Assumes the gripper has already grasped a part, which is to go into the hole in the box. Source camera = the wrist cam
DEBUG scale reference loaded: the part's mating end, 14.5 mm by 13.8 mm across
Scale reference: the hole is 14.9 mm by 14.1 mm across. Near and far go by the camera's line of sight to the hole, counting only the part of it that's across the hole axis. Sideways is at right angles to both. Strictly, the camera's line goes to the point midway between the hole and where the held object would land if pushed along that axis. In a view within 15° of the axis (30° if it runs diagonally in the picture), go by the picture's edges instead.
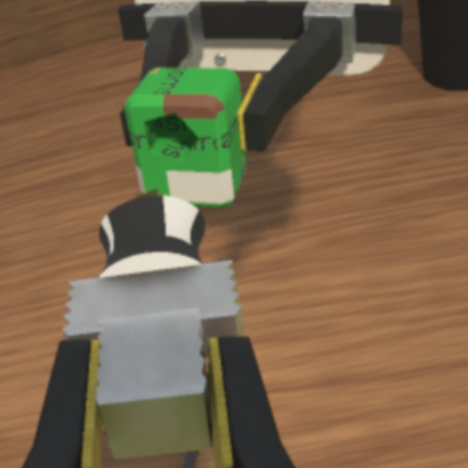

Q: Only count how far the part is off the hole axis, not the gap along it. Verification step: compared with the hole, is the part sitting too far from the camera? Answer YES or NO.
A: YES
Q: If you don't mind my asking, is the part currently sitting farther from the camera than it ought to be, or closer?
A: farther
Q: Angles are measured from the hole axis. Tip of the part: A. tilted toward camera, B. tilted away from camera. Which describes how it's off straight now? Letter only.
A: B
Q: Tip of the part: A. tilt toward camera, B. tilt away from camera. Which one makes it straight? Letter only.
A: A
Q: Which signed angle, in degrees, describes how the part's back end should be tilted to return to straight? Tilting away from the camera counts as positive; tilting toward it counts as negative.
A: +14°
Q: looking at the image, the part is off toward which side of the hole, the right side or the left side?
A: the right side
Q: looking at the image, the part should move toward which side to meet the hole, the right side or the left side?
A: the left side
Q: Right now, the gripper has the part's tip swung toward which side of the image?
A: Left
